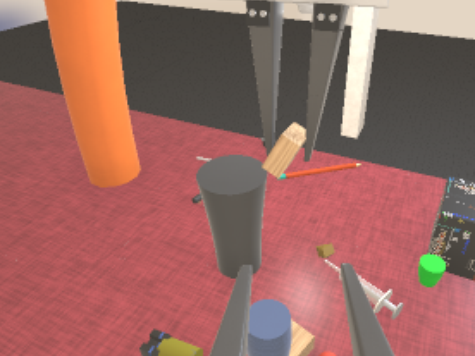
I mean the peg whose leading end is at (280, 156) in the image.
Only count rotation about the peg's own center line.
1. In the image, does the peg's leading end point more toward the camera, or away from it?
Toward

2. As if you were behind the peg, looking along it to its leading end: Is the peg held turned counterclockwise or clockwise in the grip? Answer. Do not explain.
Counterclockwise

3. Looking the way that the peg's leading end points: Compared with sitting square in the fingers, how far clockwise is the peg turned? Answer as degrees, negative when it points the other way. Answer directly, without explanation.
-27.4

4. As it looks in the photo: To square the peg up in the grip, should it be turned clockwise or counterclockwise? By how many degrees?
Counterclockwise, 27.4°

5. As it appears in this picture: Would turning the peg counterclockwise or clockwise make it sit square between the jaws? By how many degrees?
Counterclockwise, 27.4°
